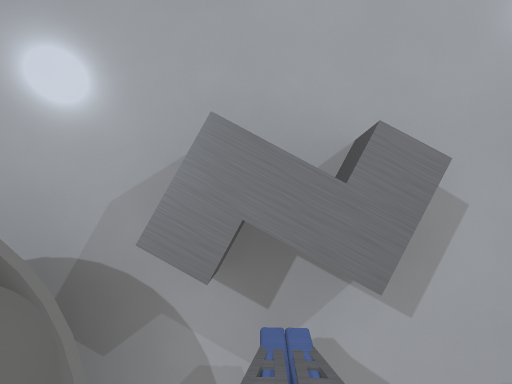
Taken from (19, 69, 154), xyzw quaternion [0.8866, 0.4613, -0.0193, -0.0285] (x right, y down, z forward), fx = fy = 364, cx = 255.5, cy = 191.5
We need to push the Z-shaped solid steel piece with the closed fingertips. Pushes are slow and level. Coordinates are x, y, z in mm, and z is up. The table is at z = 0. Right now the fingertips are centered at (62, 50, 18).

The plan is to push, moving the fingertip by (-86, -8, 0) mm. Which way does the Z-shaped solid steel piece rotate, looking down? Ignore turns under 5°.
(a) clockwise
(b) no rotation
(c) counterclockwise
a

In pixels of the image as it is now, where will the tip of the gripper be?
(134, 165)
